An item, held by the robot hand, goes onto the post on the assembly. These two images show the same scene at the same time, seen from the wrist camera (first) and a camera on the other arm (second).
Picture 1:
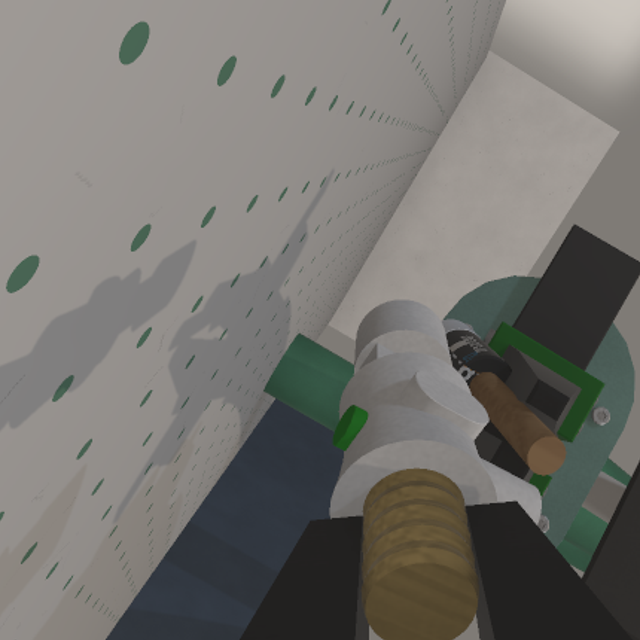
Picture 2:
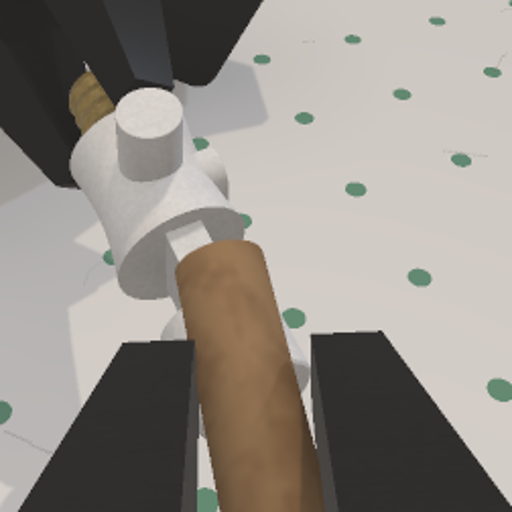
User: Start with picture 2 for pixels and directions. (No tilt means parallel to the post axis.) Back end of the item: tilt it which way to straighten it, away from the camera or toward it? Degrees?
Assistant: Toward the camera, 2°
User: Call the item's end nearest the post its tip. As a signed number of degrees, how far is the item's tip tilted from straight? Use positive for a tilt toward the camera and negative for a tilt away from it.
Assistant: +2°
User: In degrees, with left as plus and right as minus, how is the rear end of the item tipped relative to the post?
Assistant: +13°
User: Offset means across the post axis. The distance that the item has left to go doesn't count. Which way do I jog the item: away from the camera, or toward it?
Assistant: toward
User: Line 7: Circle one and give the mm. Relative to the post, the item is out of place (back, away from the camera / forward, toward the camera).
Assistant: Back, away from the camera, 36.6 mm
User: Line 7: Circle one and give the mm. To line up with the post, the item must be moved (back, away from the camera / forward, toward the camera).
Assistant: Forward, toward the camera, 36.6 mm
